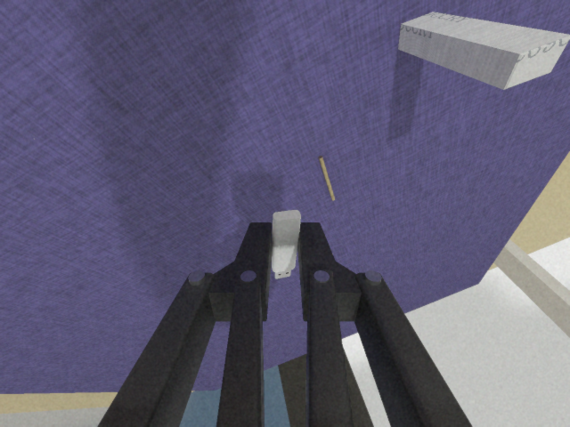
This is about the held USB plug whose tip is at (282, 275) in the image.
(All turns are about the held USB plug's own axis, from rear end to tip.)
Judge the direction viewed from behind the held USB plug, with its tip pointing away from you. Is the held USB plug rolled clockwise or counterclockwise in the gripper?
counterclockwise
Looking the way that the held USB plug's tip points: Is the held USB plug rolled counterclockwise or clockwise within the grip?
counterclockwise
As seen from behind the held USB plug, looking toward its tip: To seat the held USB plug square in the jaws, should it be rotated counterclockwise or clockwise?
clockwise
